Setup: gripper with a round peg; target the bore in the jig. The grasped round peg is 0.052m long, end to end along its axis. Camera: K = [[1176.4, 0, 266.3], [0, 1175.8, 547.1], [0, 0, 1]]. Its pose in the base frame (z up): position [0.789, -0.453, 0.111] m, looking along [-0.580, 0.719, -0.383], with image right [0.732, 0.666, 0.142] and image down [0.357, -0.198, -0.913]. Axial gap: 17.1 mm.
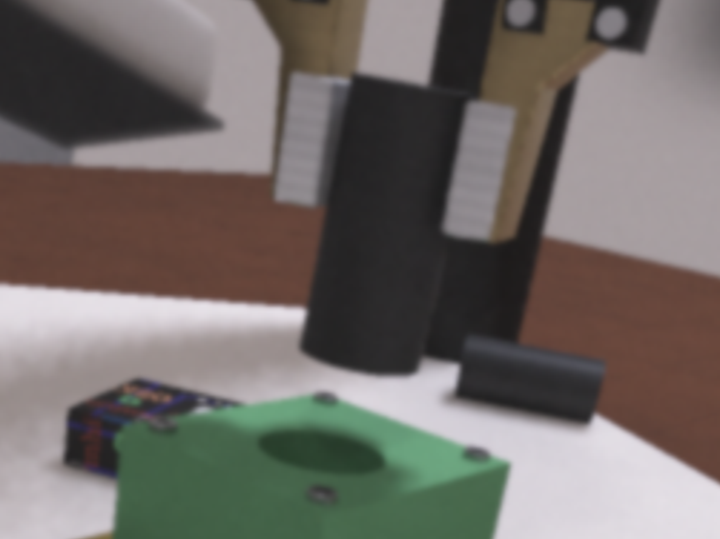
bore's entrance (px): (321, 451)
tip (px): (358, 358)
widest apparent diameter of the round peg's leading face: 122 px
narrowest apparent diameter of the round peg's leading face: 29 px
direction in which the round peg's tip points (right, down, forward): [-0.18, 0.90, 0.39]
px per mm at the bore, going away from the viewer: 1.5
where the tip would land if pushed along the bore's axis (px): (344, 438)
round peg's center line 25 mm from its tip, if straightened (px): (381, 232)
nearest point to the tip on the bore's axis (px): (335, 368)

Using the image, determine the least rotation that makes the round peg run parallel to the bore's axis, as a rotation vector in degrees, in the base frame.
[1, -2, 0]

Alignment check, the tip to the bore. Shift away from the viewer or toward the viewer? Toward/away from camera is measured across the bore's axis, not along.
toward

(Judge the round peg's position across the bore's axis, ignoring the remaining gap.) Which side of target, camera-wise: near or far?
Far.

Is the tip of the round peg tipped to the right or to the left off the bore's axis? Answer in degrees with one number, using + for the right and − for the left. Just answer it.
-2

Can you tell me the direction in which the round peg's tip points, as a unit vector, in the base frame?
[-0.04, -0.01, -1.00]

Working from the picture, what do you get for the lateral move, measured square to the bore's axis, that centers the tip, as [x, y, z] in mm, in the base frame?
[3.5, -11.8, 0.0]
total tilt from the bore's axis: 2°
